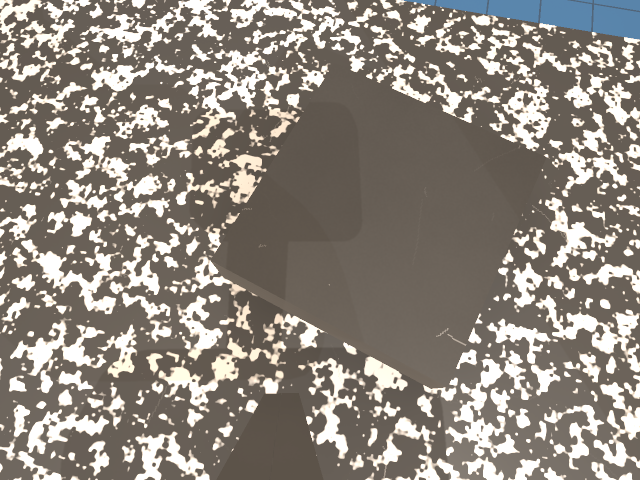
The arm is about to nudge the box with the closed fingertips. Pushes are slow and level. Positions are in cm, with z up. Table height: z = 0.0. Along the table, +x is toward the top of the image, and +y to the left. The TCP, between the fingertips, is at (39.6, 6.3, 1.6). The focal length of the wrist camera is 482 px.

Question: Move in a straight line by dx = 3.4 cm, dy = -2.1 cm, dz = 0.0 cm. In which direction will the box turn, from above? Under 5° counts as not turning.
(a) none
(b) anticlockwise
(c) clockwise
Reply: a

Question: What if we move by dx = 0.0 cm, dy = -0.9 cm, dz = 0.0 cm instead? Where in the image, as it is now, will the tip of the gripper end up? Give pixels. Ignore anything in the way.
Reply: (314, 403)

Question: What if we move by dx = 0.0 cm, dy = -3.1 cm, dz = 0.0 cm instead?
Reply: (393, 403)

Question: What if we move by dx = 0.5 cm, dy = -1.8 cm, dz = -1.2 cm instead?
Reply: (344, 385)

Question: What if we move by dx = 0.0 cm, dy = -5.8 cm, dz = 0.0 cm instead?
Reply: (488, 403)
